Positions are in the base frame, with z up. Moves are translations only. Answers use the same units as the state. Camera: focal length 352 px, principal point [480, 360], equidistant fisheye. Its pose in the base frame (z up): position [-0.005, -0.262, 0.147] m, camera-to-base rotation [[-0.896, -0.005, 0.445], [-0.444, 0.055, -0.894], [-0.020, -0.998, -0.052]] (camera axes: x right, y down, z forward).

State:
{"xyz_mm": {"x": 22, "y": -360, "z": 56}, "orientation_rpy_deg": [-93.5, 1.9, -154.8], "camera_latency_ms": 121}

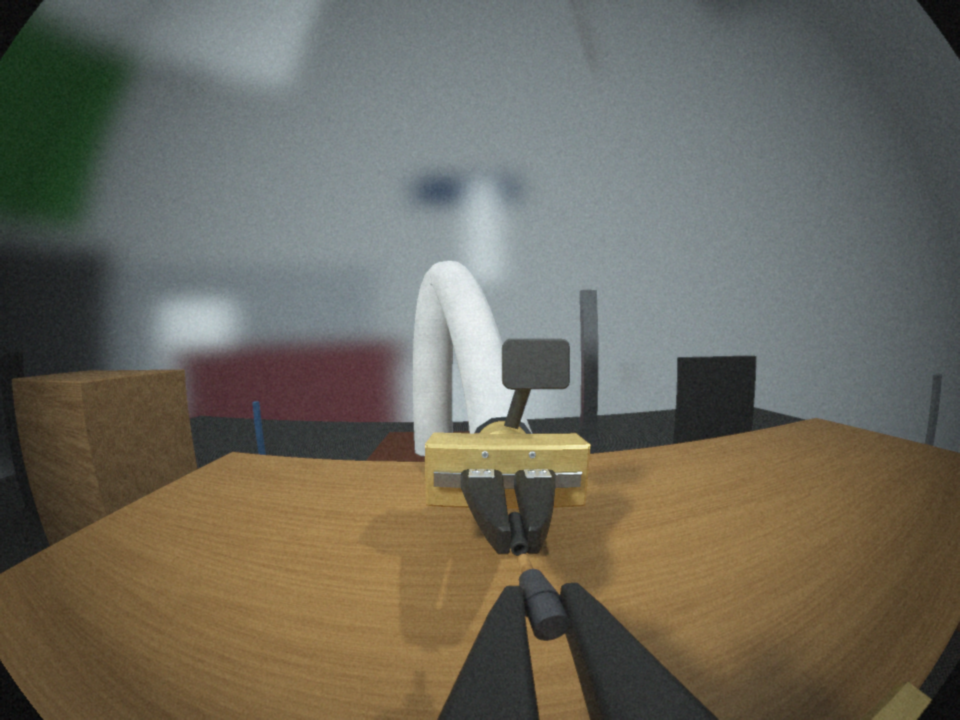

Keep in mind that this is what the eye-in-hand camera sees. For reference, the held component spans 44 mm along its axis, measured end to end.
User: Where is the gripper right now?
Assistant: {"x": 22, "y": -360, "z": 56}
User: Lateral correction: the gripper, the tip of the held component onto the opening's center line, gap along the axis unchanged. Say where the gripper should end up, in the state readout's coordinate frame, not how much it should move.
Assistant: {"x": 22, "y": -360, "z": 52}
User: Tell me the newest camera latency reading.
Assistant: 121 ms
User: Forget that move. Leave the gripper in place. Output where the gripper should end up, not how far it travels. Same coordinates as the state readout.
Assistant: {"x": 22, "y": -360, "z": 56}
